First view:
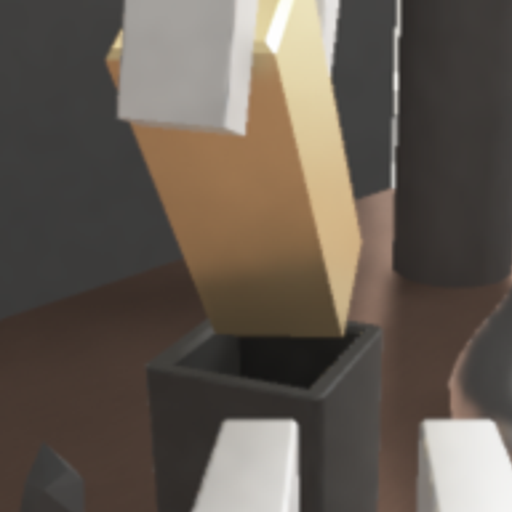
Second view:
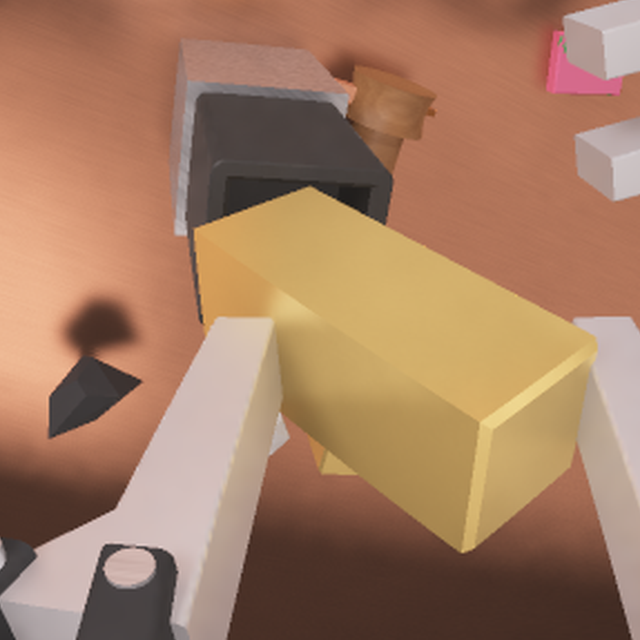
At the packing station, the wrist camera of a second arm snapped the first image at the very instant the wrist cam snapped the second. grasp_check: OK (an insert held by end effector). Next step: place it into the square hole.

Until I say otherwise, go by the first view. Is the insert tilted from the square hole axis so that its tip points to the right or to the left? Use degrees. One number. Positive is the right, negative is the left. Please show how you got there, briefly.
Tip at [291, 290]
30 mm back along its center line: [254, 163]
If it were straight, that would be at [289, 124]
The difference has a component of 34.7 px to the left
At about 6.2 px/mm, that's 34.7 / 6.2 = 5.6 mm
Its rear end leans asin(5.6 / 30) = 11° that way, so its tip points to the right
=> 11
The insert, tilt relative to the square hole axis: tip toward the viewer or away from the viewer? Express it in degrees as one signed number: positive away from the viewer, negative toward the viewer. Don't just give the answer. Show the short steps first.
If it were straight, the insert would be seen about 69° from end-on
It's seen about 44° from end-on
Its rear end leans 69 - 44 = 25° toward the viewer, so its tip points away from the viewer
=> 25
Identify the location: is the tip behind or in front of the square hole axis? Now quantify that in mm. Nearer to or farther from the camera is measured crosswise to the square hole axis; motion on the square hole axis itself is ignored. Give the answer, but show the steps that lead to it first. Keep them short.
The first view: tip at [291, 290], square hole at [269, 344]
The second view: tip at [253, 265], square hole at [294, 251]
Let g be the gap along the axis, d the offset away from the first view's camera, and s the offset to the right in the first view
s ≈ 4.1 mm
In the first view it looks 9.7 mm out along the axis: 0.91 g + 0.41 d - 0.01 s = 9.7
In the second view it looks -7.2 mm across the axis (right is positive): -1.0 d + 0.04 s = -7.2
Solving: g = 7.4 mm, d = 7.4 mm
=> 7.4 mm behind
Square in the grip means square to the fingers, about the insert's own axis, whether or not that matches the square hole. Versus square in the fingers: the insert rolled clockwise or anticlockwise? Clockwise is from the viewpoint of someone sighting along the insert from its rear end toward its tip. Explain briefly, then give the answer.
Across its tip, its midline runs from [236, 290] to [347, 291]
Square in the fingers, that would run from [235, 292] to [347, 288]
So it's rolled about 4° clockwise
=> clockwise
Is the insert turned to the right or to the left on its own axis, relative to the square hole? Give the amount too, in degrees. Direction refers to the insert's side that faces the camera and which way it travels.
10° right
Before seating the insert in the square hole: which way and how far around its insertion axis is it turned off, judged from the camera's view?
counterclockwise 10°
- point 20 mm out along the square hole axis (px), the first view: [266, 236]
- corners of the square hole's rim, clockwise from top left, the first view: [170, 361], [237, 310], [360, 329], [307, 386]
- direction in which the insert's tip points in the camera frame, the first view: [0.15, 0.64, 0.75]
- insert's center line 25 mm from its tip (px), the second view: [354, 333]
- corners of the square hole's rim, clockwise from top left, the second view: [231, 181], [372, 189], [351, 313], [219, 311]
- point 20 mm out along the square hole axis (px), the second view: [317, 307]
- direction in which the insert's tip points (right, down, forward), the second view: [-0.71, -0.37, 0.60]
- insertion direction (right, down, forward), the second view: [-0.30, -0.41, 0.86]
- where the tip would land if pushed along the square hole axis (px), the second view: [248, 246]
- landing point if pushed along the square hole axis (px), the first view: [291, 328]
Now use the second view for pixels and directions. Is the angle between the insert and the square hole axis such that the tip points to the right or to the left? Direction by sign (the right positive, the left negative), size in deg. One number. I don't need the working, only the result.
-26
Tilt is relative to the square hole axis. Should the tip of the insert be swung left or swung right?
It should be swung right.
